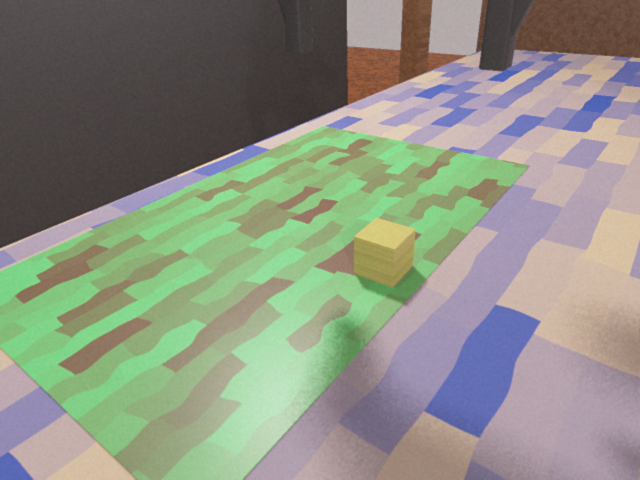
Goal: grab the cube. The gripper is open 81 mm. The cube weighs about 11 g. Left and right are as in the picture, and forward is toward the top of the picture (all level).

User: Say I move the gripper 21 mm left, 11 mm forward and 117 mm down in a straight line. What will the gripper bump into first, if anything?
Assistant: The table
